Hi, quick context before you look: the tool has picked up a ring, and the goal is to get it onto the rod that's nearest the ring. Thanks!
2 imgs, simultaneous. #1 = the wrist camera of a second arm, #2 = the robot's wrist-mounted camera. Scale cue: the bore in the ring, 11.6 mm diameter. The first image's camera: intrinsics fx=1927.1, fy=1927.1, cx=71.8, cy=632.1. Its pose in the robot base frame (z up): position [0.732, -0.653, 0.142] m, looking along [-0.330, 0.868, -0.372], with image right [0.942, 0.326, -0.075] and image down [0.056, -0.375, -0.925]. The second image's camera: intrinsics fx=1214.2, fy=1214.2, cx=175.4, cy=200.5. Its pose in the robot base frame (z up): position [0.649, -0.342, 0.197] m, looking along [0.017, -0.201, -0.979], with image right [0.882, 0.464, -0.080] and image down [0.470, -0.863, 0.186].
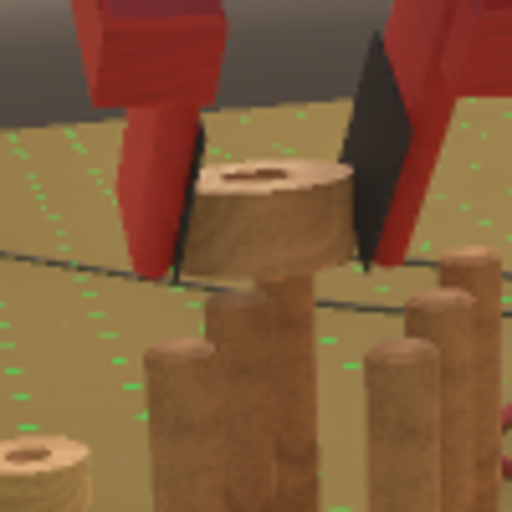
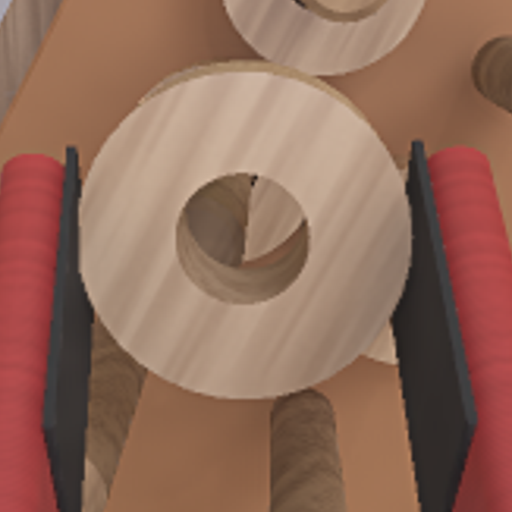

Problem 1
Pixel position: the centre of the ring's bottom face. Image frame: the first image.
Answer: [260, 260]
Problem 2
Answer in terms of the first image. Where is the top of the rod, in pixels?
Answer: [235, 294]
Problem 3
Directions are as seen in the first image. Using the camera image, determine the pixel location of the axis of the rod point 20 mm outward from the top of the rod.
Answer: [229, 161]
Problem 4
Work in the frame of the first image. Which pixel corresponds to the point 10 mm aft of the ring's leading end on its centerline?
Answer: [258, 195]
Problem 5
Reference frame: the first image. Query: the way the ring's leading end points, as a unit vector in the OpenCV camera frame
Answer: [0.08, 0.93, 0.37]
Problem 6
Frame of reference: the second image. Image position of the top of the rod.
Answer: [194, 247]
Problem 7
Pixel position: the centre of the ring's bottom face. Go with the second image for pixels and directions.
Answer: [245, 210]
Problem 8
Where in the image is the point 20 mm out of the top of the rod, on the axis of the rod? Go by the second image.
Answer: [179, 300]
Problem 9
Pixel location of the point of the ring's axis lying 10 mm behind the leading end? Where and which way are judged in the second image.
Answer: [243, 232]
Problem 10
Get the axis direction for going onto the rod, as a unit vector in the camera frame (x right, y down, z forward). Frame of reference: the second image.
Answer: [0.08, -0.19, 0.98]
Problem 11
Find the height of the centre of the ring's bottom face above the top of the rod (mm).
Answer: 3.8 mm
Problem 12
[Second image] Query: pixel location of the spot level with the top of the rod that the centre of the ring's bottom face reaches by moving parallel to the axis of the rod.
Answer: [246, 203]
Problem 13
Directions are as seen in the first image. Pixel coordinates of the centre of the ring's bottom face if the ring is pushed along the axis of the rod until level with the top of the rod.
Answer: [261, 284]
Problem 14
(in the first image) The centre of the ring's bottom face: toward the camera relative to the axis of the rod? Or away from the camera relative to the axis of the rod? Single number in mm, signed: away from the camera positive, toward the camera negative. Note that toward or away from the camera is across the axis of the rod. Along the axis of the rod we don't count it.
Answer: 5.7
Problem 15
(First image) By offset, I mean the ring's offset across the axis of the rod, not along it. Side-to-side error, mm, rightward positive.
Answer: 4.0 mm
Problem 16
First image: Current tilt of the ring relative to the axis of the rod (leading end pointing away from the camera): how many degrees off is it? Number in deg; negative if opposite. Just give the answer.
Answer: 0
